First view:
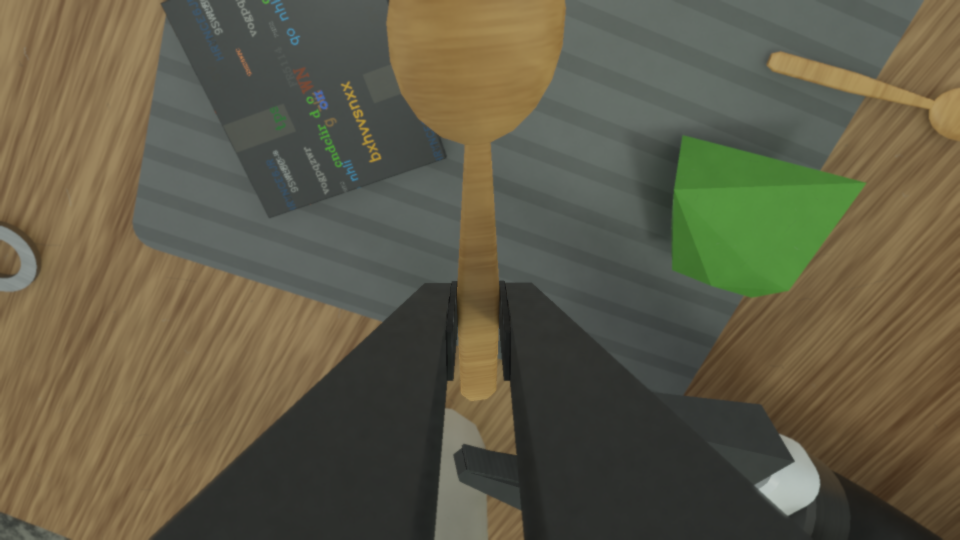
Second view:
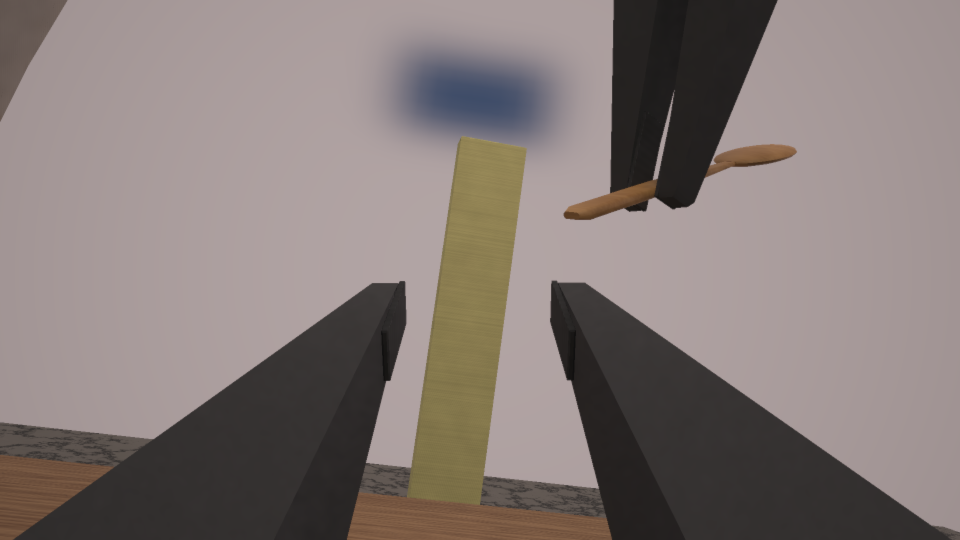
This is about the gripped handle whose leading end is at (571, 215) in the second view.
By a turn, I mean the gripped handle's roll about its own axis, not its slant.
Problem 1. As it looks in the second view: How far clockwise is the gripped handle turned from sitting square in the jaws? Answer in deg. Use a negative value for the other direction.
8.4
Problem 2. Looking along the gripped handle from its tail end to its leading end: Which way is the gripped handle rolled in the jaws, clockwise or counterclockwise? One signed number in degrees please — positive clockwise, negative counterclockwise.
-8.4
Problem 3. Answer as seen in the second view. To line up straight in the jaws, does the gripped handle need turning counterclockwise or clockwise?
counterclockwise
